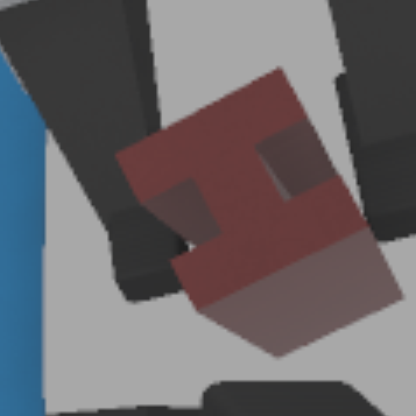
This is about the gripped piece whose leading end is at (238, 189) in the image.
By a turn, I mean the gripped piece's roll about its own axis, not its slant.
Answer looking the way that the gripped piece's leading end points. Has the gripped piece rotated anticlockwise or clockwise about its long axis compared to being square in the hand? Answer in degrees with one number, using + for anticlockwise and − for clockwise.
-13
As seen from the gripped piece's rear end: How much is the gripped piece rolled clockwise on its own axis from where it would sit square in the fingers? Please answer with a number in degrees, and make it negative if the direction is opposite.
13
